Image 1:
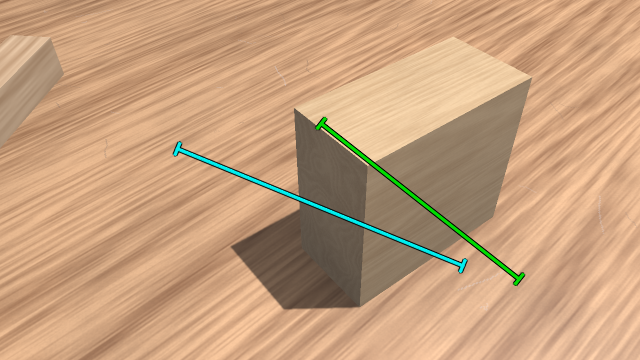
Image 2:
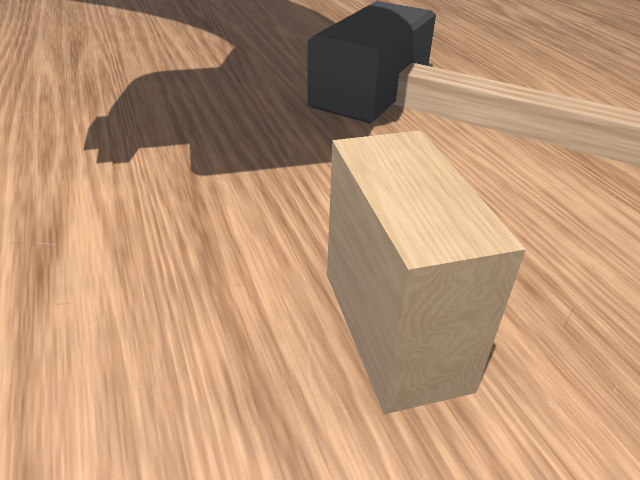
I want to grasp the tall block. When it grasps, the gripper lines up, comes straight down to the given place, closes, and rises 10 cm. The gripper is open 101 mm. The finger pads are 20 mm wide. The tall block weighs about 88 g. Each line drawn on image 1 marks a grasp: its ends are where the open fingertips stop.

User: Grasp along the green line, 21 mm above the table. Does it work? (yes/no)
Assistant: yes
